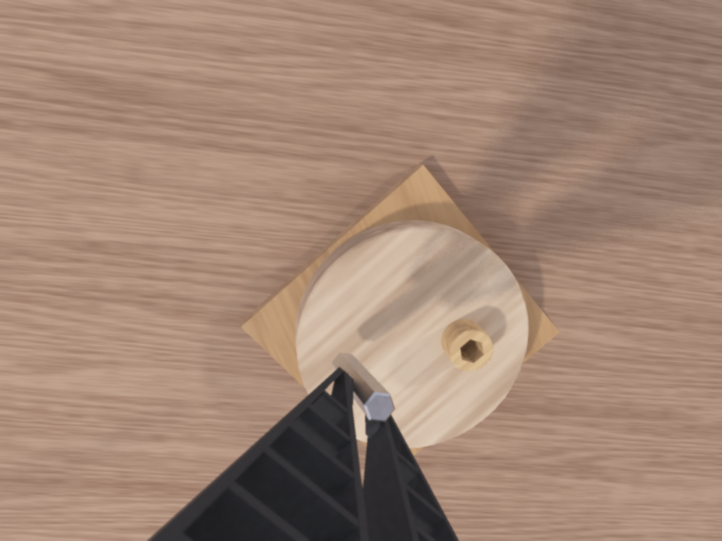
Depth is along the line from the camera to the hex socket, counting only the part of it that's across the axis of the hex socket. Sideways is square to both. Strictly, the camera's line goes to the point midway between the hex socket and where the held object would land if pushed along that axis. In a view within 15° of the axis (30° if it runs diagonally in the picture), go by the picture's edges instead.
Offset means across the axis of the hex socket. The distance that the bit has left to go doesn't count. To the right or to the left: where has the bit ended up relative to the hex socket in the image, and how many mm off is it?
To the left, 40 mm
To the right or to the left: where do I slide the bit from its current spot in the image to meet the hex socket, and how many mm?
To the right, 40 mm
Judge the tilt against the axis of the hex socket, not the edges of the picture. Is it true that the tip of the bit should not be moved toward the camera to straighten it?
No
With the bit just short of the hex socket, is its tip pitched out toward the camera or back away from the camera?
Back away from the camera
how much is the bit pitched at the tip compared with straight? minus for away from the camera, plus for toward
-6.1°
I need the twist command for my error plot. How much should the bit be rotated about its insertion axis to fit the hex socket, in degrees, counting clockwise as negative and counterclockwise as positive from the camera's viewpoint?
-6.1°
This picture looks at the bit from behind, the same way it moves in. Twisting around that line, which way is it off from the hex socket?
Counterclockwise.
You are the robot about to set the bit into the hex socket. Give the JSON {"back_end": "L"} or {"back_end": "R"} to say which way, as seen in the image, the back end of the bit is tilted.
{"back_end": "R"}
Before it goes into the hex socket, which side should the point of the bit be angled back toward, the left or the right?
It should be angled back toward the right.
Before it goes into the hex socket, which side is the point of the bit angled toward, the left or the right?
It's angled toward the left.
